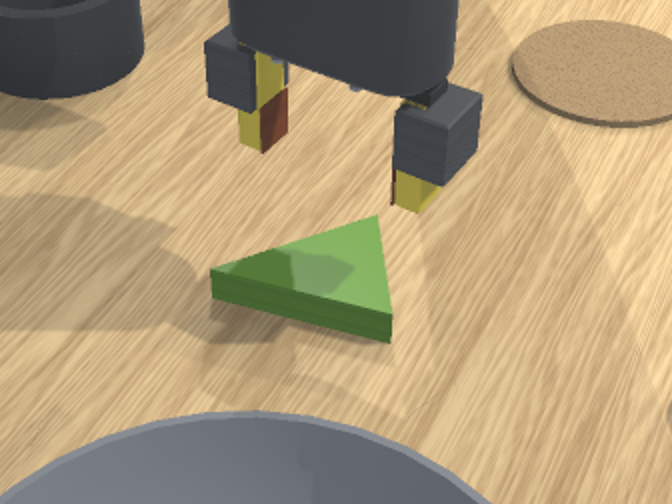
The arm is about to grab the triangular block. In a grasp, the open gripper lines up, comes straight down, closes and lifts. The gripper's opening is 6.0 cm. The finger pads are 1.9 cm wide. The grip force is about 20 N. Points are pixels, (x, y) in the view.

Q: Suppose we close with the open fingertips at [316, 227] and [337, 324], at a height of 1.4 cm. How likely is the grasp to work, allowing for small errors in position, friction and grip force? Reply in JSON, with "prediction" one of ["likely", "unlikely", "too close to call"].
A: {"prediction": "too close to call"}
